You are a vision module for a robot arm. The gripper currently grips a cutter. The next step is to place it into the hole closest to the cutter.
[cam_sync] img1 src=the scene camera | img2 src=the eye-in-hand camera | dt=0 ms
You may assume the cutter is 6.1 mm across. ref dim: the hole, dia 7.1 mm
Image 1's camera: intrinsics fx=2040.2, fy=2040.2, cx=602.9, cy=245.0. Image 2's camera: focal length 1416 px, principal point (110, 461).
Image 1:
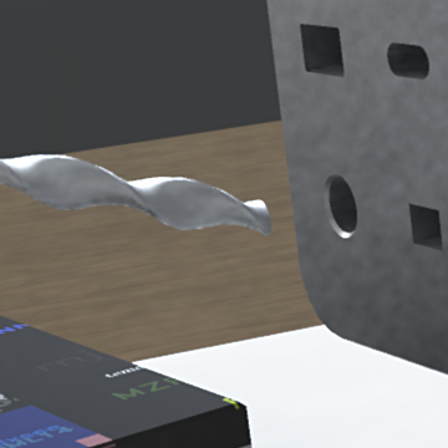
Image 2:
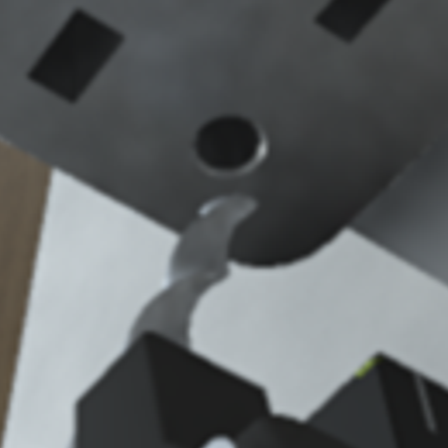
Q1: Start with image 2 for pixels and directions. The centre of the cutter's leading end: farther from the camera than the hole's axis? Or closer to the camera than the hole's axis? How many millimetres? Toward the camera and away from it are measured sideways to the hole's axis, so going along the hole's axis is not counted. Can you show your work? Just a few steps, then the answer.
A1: Image 2: leading end at (228, 208), hole at (228, 146)
Image 1: leading end at (262, 218), hole at (340, 206)
Let g be the gap along the axis, d the offset away from image 2's camera, and s the offset to the right in image 2
s ≈ -0.6 mm
In image 2 it looks 6.1 mm out along the axis: 0.59 g + 0.8 d = 6.1
In image 1 it looks 9.4 mm out along the axis: 0.88 g + 0.41 d - 0.23 s = 9.4
Solving: g = 10.6 mm, d = -0.2 mm
So: Closer, 0.2 mm
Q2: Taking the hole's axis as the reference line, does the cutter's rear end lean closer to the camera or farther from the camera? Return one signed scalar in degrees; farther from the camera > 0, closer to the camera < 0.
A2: -14
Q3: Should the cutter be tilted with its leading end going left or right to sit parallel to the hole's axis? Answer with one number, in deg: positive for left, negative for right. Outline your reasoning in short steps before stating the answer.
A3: Leading end at (228, 208)
20 mm back along its center line: (180, 305)
If it were straight, that would be at (242, 345)
The difference has a component of 57.2 px left
At about 10.93 px/mm, that's 57.2 / 10.93 = 5.2 mm
Its rear end leans asin(5.2 / 20) = 15° that way, so its leading end points right
So: 15
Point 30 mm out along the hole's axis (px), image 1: (115, 257)
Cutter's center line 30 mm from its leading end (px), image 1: (28, 176)
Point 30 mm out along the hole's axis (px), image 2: (248, 342)
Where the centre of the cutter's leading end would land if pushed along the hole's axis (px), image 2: (222, 145)
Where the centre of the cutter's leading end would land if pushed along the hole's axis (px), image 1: (338, 200)
